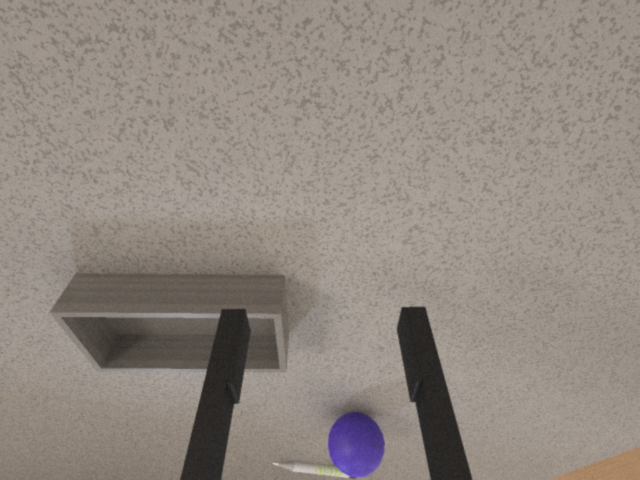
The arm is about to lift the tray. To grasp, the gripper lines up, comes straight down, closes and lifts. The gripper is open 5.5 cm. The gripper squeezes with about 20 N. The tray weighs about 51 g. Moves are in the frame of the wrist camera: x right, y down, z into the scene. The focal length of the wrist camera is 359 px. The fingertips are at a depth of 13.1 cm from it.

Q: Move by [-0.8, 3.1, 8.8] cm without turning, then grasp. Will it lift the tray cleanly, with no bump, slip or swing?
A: Yes.
